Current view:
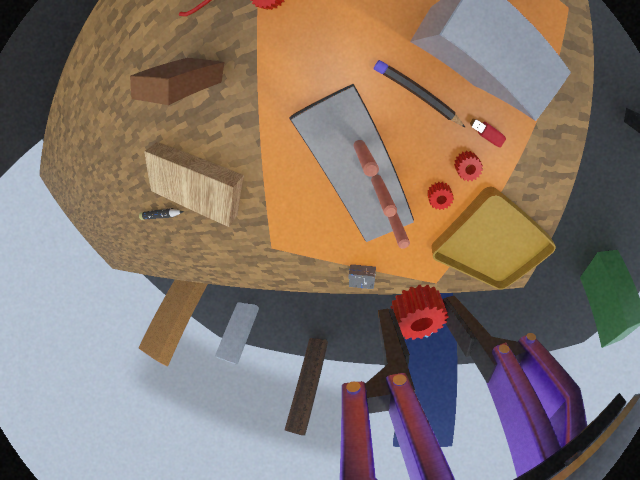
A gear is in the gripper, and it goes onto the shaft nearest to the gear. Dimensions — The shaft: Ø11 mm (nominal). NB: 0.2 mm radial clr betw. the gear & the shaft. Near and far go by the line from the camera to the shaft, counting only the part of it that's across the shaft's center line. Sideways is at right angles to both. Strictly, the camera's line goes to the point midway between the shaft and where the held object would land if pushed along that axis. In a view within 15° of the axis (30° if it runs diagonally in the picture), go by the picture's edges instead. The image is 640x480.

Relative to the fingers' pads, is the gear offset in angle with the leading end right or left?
right
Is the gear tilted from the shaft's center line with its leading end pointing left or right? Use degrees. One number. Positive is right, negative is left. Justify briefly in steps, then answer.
Leading end at (415,302)
10 mm back along its center line: (420,317)
If it were straight, that would be at (420,319)
The difference has a component of 0.1 px left
At about 2.0 px/mm, that's 0.1 / 2.0 = 0.0 mm
Its rear end leans asin(0.0 / 10) = 0° that way
Answer: 0
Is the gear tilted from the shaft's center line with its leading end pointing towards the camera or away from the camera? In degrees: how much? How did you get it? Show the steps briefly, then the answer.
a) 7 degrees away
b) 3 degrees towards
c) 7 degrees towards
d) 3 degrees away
If it were straight, the gear would be seen about 60° from end-on
It's seen about 53° from end-on
Its rear end leans 60 - 53 = 7° towards the camera, so its leading end points away from the camera
Answer: a
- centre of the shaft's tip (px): (390,212)
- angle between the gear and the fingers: 16 degrees
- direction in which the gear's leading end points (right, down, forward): [0.07, -0.56, 0.82]
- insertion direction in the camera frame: [0.01, -0.65, 0.76]
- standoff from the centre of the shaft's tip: 82.5 mm
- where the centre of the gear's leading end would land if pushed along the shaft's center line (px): (385,212)
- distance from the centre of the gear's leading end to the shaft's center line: 4.5 mm
